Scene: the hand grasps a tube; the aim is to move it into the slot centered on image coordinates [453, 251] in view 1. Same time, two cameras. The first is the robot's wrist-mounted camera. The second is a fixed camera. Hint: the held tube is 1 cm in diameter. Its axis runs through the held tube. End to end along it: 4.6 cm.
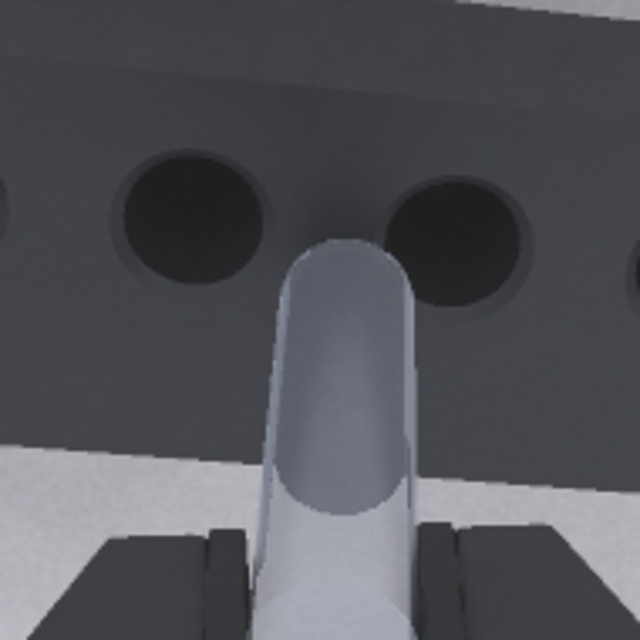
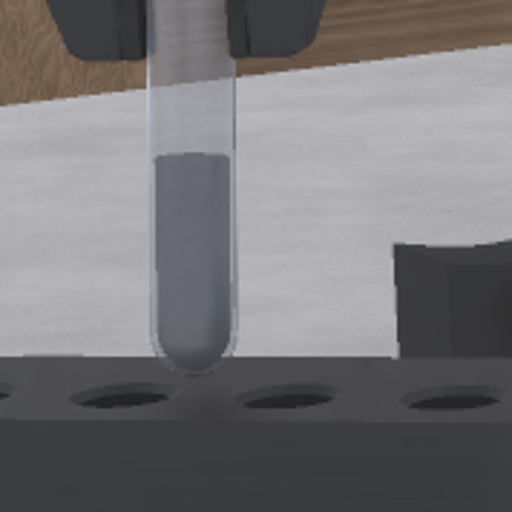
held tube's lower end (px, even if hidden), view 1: (348, 275)
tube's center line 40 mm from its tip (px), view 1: (334, 593)
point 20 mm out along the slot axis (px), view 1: (473, 382)
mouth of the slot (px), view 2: (124, 395)
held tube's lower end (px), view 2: (194, 376)
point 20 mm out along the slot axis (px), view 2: (113, 226)
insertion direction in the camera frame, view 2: [0.03, 0.99, 0.14]
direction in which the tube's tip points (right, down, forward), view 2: [-0.02, 0.99, 0.13]
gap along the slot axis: 2 mm
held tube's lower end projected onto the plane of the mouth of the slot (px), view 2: (195, 391)
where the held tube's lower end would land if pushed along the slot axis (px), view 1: (347, 264)

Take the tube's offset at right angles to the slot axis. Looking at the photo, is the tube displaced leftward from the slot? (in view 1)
Yes

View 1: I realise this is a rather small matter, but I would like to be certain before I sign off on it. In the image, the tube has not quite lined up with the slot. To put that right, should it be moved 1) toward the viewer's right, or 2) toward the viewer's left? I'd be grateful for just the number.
1

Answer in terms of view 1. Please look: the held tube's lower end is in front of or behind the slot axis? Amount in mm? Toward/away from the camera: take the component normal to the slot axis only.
0 mm

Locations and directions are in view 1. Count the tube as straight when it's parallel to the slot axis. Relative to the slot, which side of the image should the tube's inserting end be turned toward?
Left

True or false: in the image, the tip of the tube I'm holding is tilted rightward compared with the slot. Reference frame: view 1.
True
